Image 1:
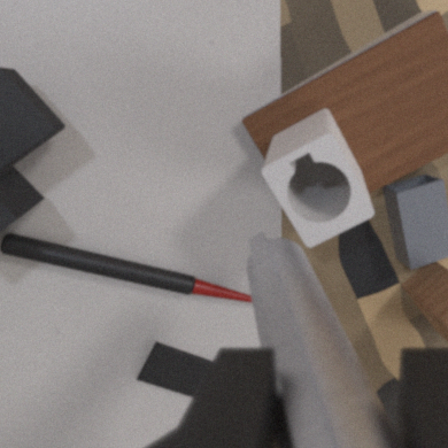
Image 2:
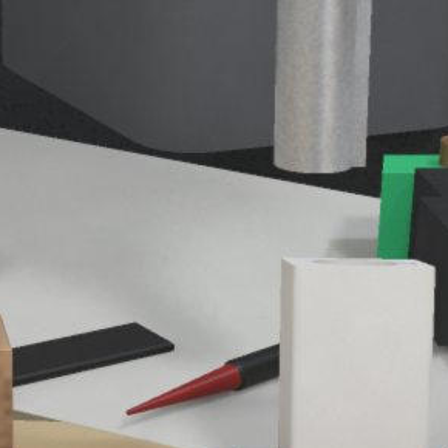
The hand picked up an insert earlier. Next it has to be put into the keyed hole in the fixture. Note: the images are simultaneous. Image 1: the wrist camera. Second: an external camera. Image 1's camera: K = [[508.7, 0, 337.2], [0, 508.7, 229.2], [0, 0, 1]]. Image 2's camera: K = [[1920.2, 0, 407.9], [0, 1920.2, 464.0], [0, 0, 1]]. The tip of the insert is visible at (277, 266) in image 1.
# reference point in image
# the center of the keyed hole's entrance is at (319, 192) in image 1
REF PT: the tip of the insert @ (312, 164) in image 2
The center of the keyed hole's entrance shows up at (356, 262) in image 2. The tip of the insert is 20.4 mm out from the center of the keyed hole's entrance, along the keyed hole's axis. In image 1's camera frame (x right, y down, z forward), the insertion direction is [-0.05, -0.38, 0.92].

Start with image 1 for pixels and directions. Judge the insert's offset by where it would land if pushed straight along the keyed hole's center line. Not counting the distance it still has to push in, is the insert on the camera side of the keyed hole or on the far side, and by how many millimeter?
On the far side, 16.0 mm.
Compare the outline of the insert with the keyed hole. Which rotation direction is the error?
Counterclockwise
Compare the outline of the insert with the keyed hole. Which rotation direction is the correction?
Clockwise
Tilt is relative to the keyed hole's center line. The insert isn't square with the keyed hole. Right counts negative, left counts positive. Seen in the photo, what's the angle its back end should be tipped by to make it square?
10.5°
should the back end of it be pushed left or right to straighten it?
left
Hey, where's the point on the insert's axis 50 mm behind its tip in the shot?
(309, 362)
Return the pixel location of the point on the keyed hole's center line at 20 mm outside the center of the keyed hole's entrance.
(320, 216)
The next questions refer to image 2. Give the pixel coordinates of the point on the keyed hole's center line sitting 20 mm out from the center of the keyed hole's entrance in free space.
(359, 168)
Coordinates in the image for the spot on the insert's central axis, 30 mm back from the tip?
(316, 27)
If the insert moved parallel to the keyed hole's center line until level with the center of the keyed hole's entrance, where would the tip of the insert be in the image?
(311, 256)
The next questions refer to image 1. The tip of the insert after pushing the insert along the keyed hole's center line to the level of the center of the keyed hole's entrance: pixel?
(281, 238)
